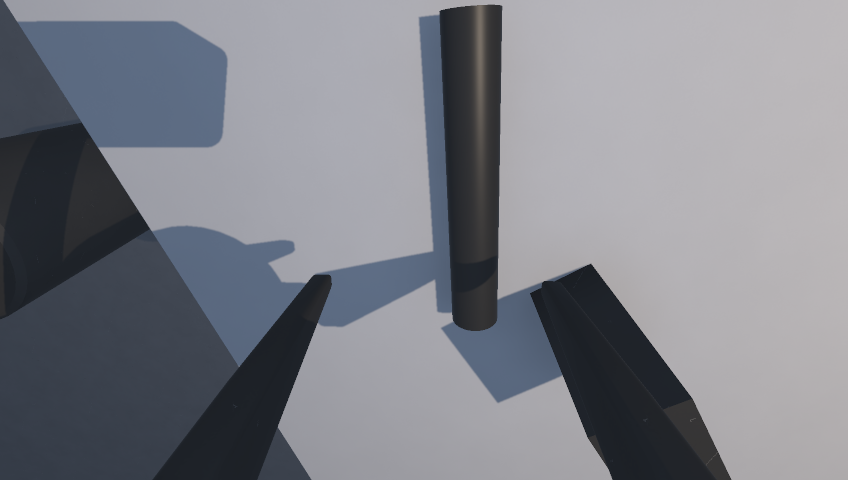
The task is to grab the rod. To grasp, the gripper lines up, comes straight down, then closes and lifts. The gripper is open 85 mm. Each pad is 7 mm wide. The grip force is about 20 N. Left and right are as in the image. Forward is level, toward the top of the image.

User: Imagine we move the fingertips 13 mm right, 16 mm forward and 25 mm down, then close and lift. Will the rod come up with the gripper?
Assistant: No

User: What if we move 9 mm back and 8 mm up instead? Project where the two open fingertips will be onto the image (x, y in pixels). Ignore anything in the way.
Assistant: [329, 309] and [543, 316]

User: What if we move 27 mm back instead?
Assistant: [337, 334] and [533, 340]

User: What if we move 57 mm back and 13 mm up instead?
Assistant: [337, 409] and [532, 416]
